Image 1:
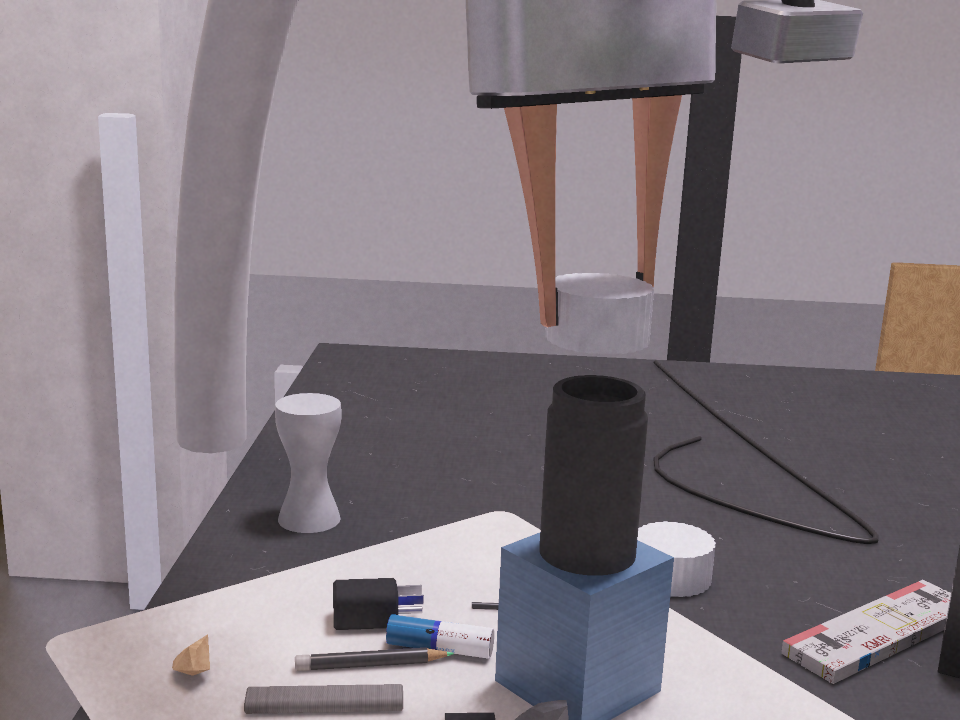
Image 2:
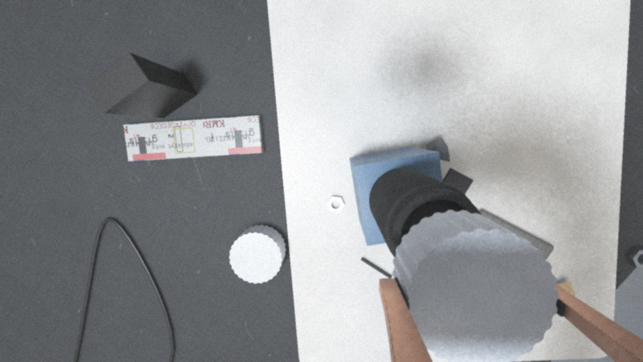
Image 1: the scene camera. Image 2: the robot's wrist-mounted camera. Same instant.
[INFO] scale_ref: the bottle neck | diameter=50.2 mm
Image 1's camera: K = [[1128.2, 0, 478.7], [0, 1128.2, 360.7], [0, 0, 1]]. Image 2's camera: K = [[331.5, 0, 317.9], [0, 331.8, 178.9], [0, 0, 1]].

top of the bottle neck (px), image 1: [599, 389]
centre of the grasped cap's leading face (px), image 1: [597, 338]
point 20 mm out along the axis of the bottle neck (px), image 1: [601, 353]
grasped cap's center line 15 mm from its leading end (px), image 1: [599, 311]
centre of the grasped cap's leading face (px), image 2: [453, 269]
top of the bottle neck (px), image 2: [439, 236]
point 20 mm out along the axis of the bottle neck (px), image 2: [452, 249]
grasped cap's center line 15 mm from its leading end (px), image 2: [465, 283]
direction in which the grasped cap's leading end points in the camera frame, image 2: [0.04, -0.14, 0.99]
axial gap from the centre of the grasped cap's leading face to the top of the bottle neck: 26.4 mm
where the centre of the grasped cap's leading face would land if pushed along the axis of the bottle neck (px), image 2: [435, 249]
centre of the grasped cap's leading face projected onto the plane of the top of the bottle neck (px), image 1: [593, 385]
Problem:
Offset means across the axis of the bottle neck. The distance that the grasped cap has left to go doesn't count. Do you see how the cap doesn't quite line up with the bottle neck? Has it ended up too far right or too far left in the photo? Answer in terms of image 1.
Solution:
It's ended up too far left.
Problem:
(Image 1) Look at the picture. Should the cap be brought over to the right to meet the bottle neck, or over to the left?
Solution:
right
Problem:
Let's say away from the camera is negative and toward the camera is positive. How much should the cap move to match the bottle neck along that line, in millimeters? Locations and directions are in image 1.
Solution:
+6.4 mm
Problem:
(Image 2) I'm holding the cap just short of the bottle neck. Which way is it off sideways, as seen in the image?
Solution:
Left.
